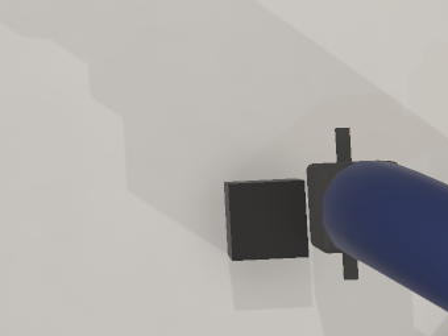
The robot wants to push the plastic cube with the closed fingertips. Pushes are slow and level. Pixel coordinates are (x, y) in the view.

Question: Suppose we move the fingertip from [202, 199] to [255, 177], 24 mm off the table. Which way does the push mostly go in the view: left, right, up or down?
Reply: right

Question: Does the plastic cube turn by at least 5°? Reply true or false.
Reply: true
